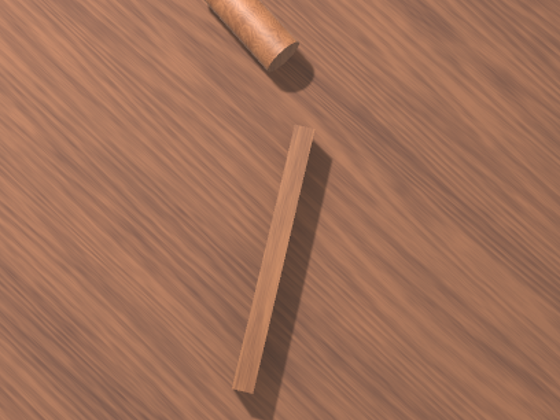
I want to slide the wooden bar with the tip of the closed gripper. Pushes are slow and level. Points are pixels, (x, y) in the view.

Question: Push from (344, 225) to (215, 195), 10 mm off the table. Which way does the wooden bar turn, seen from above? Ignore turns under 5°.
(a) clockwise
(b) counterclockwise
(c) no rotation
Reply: b
